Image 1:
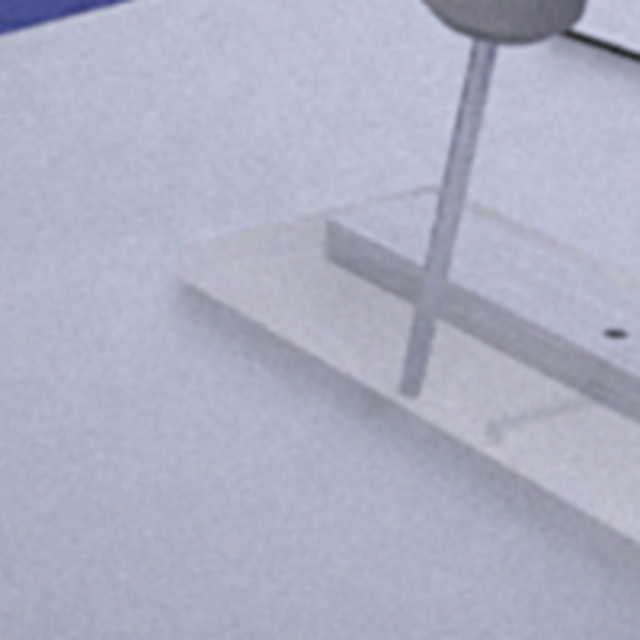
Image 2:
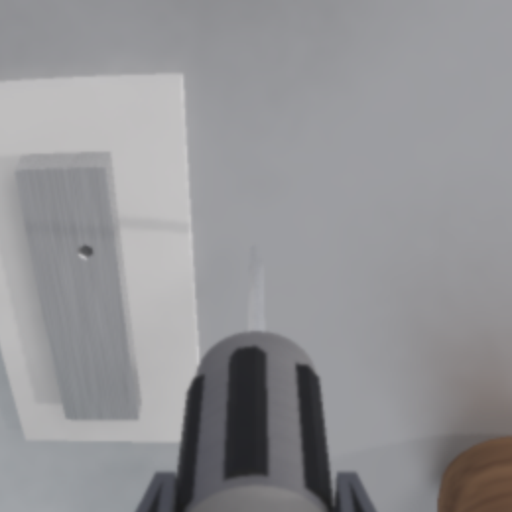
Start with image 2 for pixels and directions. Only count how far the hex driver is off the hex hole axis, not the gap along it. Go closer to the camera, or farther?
Farther.
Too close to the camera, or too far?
Too close.
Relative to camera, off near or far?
Near
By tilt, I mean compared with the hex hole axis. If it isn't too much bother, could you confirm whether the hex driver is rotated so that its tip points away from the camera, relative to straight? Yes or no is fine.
Yes
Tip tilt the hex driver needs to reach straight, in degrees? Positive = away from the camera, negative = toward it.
-13°
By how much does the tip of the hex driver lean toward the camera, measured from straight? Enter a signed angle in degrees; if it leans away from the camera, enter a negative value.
-13°
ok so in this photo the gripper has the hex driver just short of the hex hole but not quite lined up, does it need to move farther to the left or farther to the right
farther to the left
